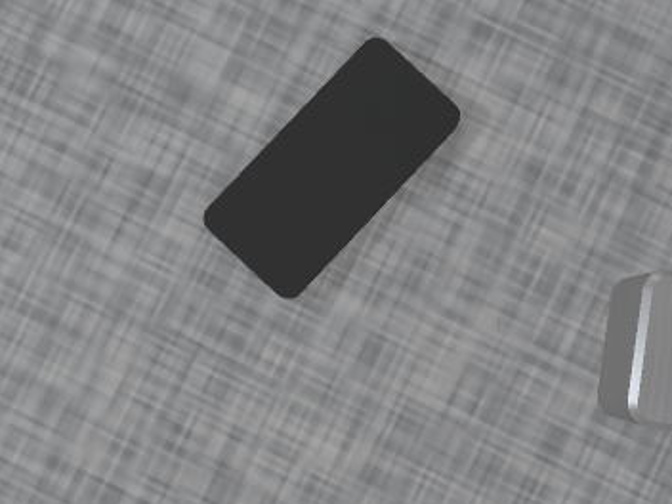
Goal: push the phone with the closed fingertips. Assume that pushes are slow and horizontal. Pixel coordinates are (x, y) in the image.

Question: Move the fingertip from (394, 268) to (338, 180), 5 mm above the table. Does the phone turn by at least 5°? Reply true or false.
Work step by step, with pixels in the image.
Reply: In the image, it goes mostly up.
The center of mass is at (332, 168).
The push's line passes through the center of mass.
Pushing up, through the center of mass, slides it with almost no turn.
Answer: false
